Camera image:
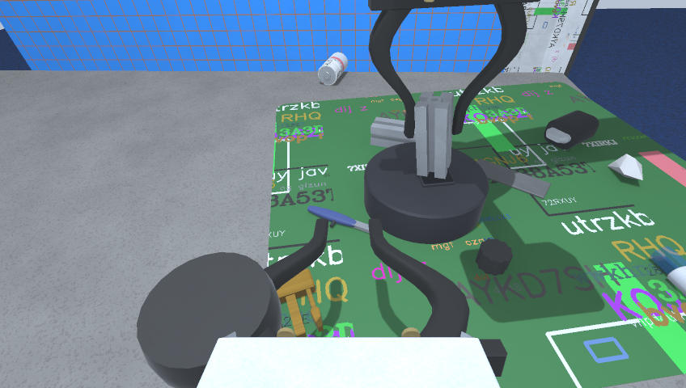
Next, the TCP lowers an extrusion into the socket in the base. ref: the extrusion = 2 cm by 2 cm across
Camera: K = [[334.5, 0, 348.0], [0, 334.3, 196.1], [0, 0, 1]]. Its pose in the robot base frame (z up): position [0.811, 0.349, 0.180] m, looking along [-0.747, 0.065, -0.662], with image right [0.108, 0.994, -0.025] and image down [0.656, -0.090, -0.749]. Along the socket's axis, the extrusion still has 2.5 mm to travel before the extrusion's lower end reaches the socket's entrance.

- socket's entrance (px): (434, 173)
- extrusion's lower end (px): (434, 168)
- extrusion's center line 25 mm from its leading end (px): (434, 139)
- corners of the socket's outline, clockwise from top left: (416, 166), (444, 164), (453, 181), (424, 184)
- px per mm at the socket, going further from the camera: 0.8
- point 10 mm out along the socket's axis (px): (436, 162)
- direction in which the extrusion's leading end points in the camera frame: [0.17, 0.72, 0.67]
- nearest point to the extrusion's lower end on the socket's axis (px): (435, 170)
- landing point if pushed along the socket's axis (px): (433, 171)
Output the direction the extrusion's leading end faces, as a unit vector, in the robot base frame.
[-0.01, 0.15, -0.99]
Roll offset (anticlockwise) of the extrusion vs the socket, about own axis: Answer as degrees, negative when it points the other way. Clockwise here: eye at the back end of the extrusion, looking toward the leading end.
-30
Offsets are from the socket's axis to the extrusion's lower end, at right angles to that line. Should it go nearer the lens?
Yes
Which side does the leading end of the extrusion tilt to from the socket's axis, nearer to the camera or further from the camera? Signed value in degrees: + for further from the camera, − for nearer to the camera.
4
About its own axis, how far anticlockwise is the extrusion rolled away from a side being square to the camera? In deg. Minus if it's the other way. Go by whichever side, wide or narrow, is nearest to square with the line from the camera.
-13
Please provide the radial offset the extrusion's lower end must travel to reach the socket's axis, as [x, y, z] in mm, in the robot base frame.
[3.1, -0.2, 0.0]
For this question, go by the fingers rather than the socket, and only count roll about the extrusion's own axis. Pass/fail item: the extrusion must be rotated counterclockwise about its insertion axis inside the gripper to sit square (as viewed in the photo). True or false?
True
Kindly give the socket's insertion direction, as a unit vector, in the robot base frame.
[0.00, 0.00, -1.00]
